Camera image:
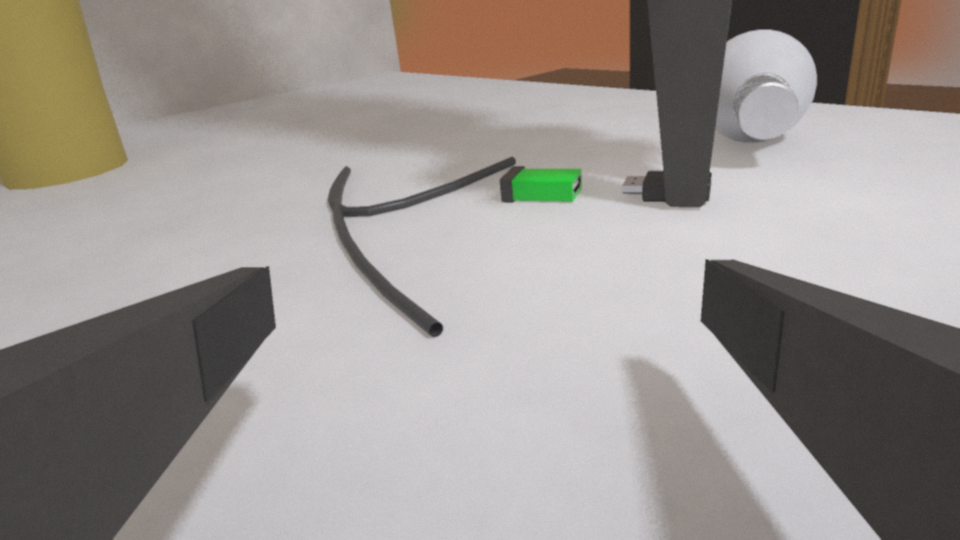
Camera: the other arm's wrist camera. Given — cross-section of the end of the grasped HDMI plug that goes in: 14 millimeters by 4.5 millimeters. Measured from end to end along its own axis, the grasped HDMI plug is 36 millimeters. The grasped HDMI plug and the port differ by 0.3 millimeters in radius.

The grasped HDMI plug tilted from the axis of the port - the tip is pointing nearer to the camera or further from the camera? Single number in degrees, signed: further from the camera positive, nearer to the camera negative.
0.2
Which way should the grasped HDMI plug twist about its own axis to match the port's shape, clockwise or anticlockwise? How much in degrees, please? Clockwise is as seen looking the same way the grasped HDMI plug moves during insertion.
0.0°
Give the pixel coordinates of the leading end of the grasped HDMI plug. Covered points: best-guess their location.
(624, 185)
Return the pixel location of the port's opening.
(577, 184)
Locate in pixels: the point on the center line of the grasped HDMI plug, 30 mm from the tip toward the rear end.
(695, 186)
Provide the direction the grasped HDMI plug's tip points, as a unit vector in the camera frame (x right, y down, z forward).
[-0.93, -0.06, 0.37]
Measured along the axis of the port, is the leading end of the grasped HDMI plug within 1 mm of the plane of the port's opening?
No
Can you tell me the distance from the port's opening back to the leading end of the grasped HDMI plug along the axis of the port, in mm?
21 mm
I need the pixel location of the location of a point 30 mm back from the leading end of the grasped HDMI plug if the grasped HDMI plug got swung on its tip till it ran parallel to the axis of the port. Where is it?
(695, 186)
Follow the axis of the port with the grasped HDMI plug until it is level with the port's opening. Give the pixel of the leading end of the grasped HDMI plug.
(577, 185)
